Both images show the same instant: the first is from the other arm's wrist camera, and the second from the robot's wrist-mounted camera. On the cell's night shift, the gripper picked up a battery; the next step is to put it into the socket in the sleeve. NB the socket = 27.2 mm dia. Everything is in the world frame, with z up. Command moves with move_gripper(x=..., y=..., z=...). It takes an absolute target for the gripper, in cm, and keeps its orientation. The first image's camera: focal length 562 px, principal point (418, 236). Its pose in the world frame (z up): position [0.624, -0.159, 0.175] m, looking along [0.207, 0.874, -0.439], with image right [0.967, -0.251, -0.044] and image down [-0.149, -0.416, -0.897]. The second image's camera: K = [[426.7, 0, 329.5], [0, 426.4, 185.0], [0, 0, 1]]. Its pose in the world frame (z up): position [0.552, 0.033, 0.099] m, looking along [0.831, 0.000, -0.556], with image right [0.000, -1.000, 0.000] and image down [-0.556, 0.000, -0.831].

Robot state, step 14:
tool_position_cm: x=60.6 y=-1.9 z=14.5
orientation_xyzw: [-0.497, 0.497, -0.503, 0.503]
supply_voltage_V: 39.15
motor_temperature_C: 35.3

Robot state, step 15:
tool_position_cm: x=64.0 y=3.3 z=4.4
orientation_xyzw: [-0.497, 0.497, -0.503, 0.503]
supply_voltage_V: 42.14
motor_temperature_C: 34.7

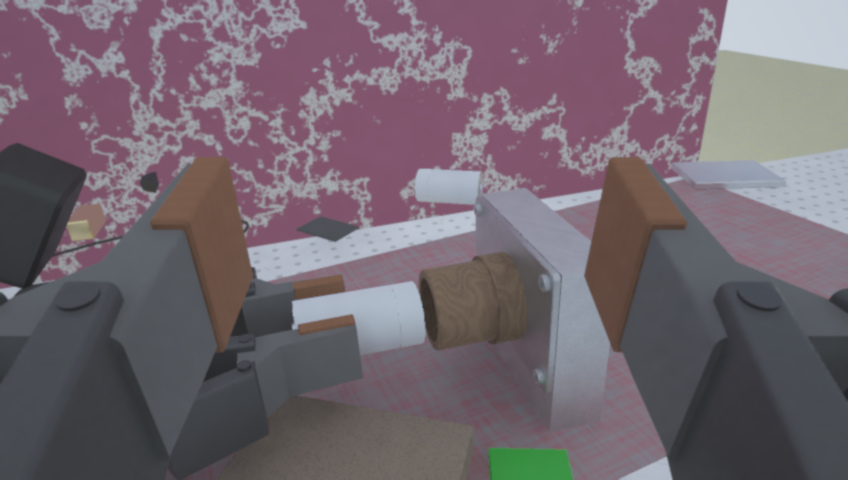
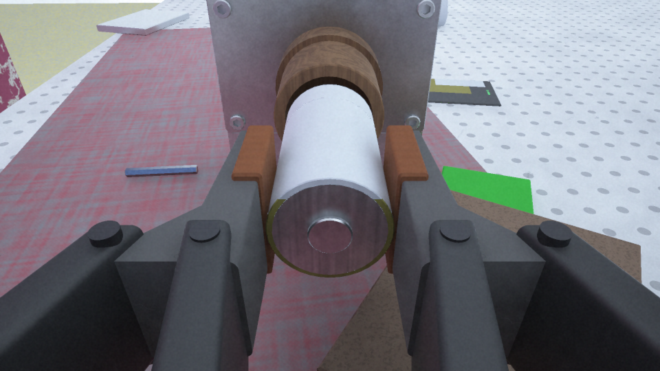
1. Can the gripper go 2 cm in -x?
move_gripper(x=62.0, y=3.3, z=4.4)
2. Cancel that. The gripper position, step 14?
x=60.6 y=-1.9 z=14.5
